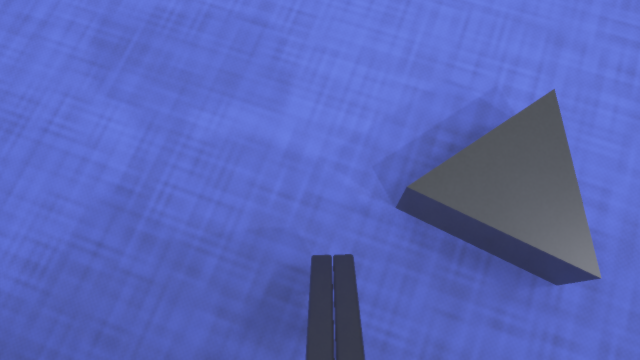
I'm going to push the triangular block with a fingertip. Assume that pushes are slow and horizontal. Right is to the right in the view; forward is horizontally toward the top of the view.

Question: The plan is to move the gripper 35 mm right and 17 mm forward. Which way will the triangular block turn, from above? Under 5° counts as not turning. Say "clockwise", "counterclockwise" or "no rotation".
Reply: clockwise

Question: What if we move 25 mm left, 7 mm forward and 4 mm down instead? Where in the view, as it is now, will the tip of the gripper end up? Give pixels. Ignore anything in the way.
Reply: (231, 250)

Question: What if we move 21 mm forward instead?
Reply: (332, 194)
